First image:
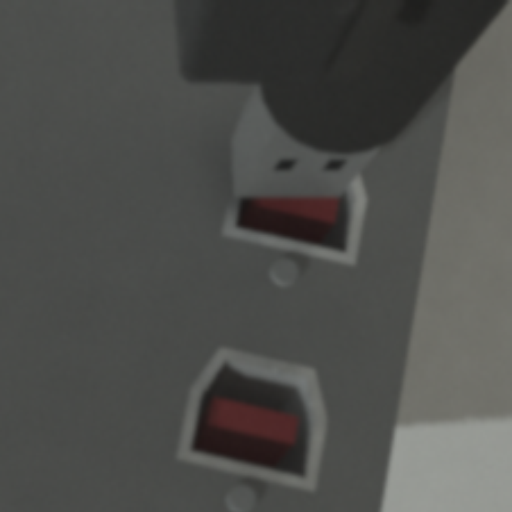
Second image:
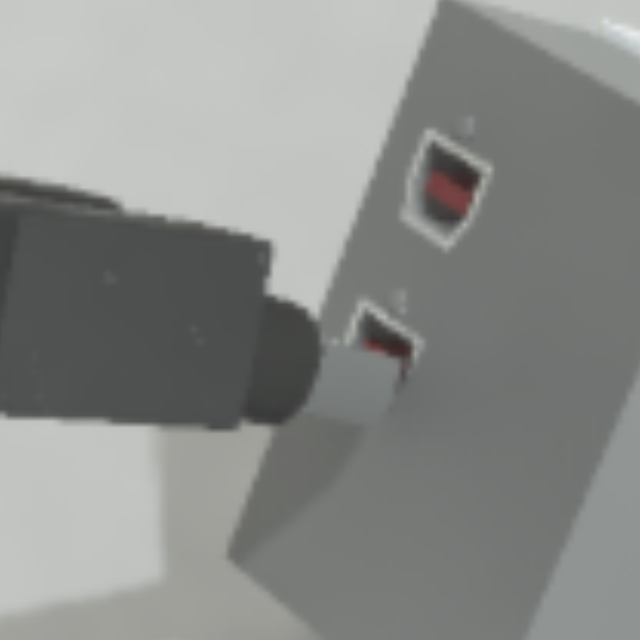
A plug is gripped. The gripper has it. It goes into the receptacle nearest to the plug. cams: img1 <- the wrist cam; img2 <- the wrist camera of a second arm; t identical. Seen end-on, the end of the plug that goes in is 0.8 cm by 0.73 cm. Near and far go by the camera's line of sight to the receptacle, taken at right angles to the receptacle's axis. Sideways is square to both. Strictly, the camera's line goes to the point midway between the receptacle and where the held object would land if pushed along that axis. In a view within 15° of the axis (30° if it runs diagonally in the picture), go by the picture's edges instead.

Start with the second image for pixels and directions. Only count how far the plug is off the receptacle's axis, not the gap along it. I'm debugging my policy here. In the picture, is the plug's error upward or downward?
Downward
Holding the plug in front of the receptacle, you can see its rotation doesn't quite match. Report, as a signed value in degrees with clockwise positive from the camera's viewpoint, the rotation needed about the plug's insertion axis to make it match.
+14 degrees
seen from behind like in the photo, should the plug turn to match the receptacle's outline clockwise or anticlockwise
clockwise
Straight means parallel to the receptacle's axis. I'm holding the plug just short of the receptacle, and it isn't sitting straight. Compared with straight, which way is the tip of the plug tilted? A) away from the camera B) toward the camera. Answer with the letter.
A
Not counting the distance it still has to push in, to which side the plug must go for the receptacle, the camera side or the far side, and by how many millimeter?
To the far side, 1 mm.
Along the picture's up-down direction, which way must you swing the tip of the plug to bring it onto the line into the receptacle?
Upward
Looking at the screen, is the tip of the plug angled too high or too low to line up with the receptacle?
Too low
